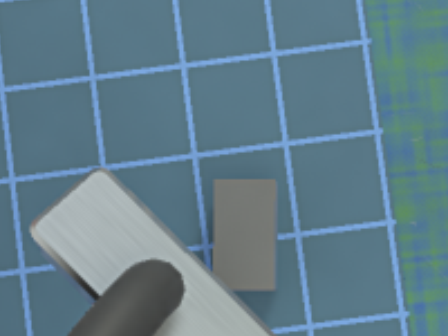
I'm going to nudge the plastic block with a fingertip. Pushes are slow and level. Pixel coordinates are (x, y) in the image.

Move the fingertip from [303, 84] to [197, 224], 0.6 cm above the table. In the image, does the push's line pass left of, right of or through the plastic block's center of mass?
Left of it

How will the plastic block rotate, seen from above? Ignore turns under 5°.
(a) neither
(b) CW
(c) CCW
c
